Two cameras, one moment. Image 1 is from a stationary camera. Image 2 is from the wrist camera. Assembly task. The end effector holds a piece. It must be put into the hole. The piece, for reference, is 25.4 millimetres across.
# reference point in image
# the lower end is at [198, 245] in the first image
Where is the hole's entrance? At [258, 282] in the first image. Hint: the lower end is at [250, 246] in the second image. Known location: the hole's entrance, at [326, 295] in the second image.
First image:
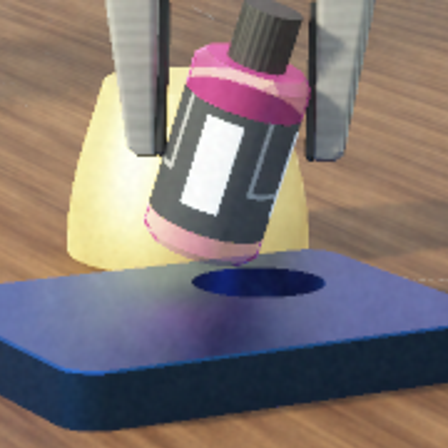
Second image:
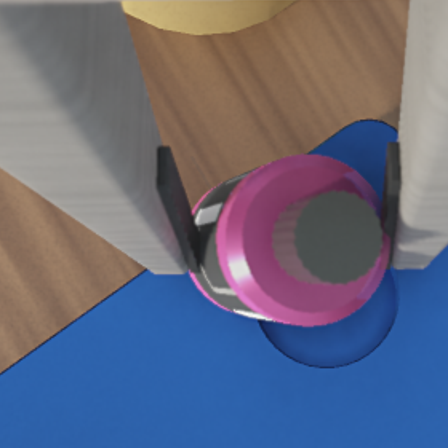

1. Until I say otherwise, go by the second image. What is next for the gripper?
Swing the piece's tail end 17 degrees left and 4 degrees up in the image, pivoting on its lower end. Move the piece 13.9 mm right and 8.8 mm down in the image. Then push it straight in.
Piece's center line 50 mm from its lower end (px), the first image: [269, 22]
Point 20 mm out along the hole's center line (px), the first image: [259, 187]
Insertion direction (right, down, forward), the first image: [-0.01, 0.95, 0.33]
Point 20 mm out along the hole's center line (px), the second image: [325, 289]
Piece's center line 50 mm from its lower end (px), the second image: [331, 238]
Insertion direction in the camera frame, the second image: [-0.04, -0.01, 1.00]
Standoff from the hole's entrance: 5.5 mm
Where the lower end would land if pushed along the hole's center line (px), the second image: [253, 249]
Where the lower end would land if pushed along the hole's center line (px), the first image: [197, 270]
